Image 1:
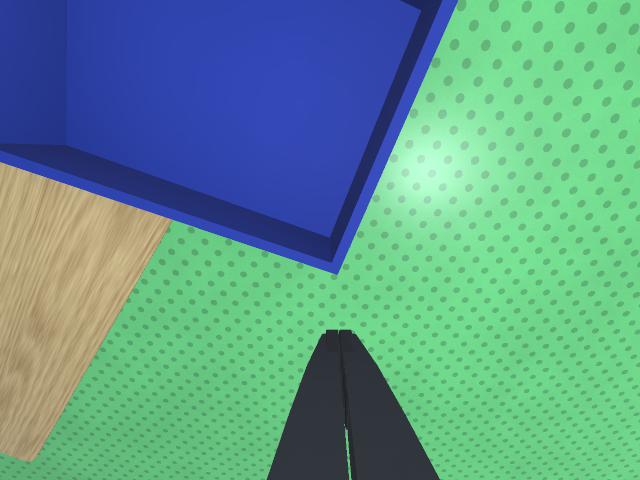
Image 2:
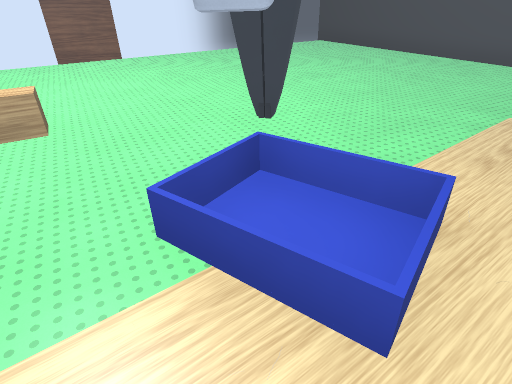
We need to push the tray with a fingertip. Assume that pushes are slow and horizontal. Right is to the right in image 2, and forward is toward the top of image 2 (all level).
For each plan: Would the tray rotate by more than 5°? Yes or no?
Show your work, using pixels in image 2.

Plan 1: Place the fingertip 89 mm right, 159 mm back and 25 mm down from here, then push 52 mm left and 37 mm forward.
Center of mass: [300, 215]
Path: [481, 281] to [342, 231]
The line of the push goes through the center of mass.
That leaves almost no lever to turn it.
Answer: No
